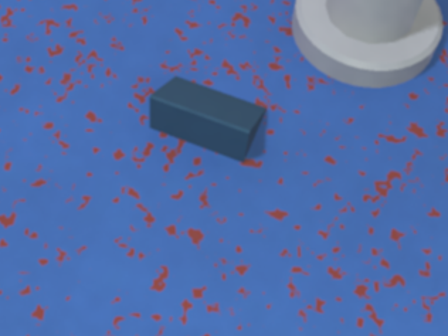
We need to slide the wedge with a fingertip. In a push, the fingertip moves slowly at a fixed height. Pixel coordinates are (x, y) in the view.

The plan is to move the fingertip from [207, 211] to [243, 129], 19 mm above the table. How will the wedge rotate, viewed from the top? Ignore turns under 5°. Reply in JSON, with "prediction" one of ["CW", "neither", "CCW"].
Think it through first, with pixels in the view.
In the view, it goes mostly up.
The center of mass is at [205, 115]. Projected to the push's height, it's at [206, 107].
The push's line passes right of the center of mass.
Pushing up, right of the center of mass, turns it counterclockwise.
Answer: {"prediction": "CCW"}
